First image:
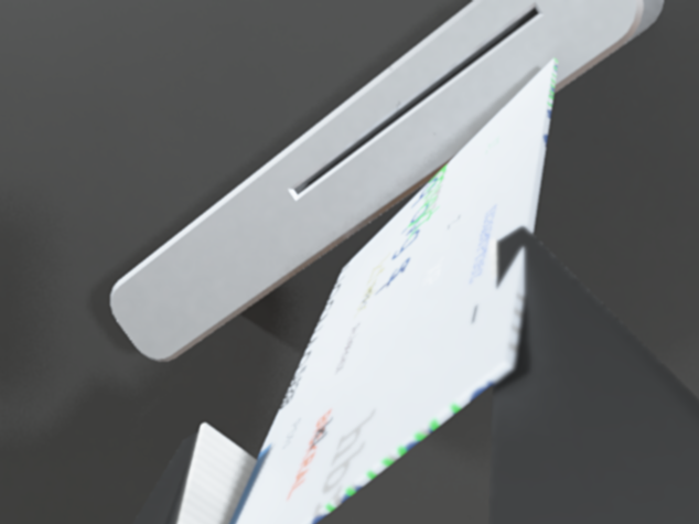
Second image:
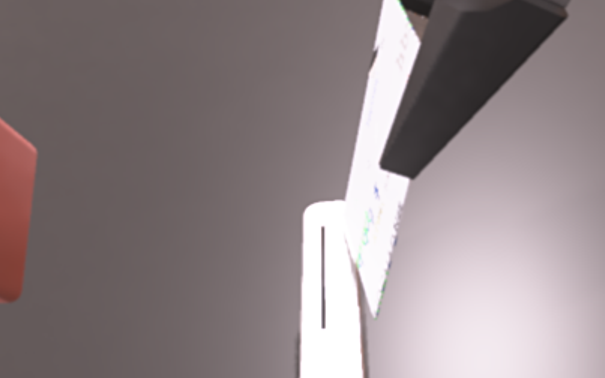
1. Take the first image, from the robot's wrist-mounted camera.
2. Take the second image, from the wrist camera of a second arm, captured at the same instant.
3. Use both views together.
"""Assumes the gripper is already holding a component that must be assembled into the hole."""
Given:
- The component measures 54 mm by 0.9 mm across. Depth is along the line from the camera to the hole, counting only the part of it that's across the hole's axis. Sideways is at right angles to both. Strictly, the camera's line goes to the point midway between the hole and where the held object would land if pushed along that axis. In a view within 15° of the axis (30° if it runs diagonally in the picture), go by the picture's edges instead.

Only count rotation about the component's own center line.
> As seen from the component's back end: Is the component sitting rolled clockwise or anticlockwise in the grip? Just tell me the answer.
Anticlockwise
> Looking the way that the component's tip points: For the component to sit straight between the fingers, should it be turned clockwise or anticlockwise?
Clockwise
